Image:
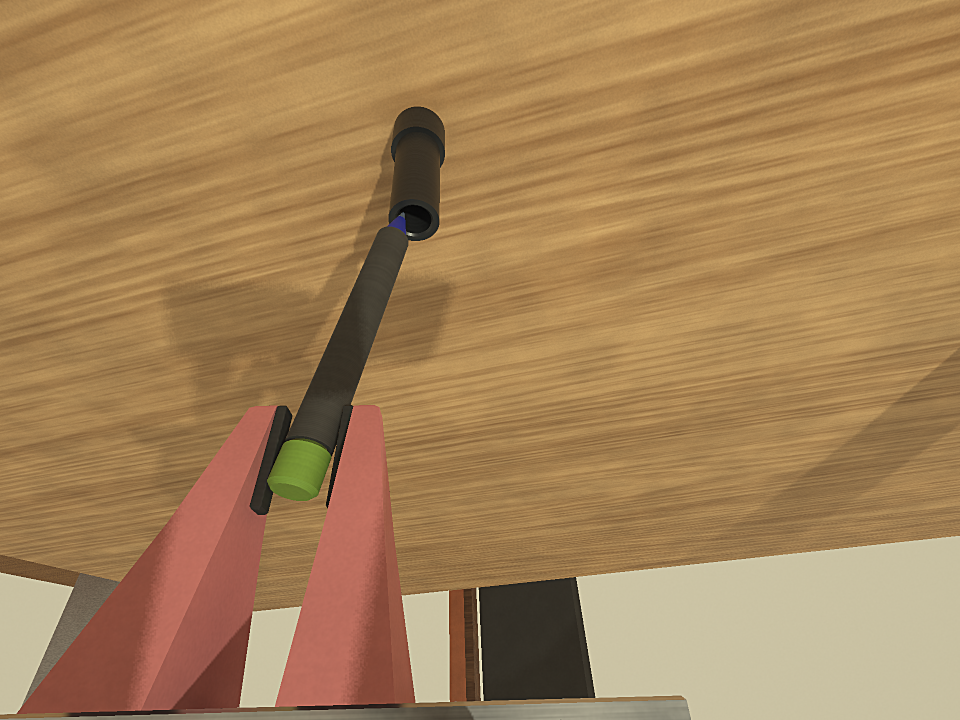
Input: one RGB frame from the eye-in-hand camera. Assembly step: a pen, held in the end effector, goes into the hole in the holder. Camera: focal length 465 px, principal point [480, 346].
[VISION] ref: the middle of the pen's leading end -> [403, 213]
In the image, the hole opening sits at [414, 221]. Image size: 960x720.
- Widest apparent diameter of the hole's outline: 35 px
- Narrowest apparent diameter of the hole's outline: 28 px
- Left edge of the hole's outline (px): [396, 219]
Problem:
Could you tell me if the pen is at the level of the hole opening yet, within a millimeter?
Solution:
Yes
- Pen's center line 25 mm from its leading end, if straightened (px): [398, 265]
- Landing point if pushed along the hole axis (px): [403, 213]
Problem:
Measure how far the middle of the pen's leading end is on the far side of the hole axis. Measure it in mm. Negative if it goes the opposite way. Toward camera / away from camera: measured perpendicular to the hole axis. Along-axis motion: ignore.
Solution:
-2.6
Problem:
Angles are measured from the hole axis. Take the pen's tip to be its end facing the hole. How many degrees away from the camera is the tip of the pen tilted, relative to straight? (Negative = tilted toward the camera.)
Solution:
2°
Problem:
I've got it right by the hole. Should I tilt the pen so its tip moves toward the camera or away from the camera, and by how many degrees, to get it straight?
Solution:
Tip toward the camera, 2°
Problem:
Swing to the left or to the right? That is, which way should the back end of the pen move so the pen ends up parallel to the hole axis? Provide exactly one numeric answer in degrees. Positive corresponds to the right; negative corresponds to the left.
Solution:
10
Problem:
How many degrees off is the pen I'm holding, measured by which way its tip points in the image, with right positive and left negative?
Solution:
10°
